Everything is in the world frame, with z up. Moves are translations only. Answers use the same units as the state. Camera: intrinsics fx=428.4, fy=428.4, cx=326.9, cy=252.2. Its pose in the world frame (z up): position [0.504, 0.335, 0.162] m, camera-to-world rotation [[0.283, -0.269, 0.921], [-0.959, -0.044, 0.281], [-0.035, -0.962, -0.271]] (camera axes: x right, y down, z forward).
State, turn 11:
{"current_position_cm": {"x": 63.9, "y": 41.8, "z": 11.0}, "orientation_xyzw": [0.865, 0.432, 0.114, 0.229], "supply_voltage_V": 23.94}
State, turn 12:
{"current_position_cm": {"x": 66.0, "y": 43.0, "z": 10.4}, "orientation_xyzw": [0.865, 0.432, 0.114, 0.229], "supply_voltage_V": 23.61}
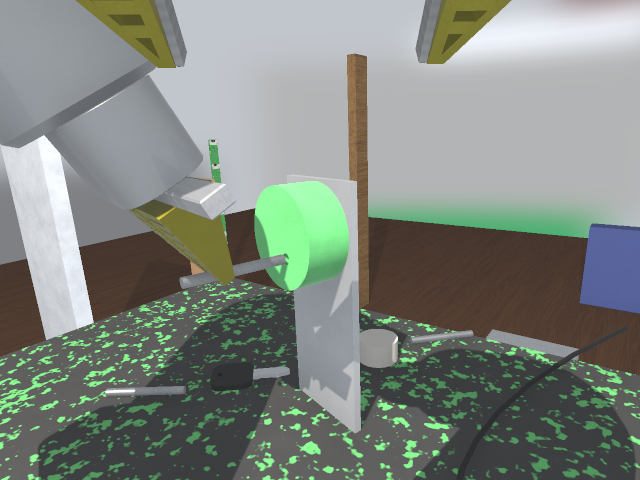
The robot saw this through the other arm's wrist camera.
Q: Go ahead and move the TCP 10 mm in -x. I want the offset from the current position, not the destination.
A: {"x": -1.0, "y": 0.0, "z": 0.0}

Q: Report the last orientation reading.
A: [0.865, 0.432, 0.114, 0.229]

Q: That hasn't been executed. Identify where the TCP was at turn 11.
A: {"x": 63.9, "y": 41.8, "z": 11.0}
